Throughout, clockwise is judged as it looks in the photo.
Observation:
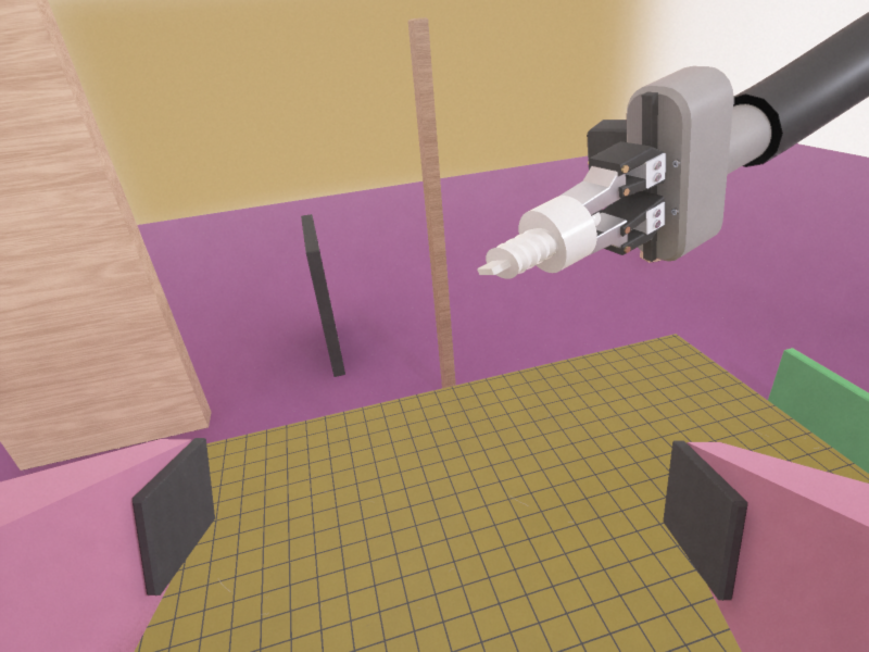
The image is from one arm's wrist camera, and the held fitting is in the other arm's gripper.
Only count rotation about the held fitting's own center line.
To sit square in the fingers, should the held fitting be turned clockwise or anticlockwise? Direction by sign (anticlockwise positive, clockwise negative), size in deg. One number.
-21.9
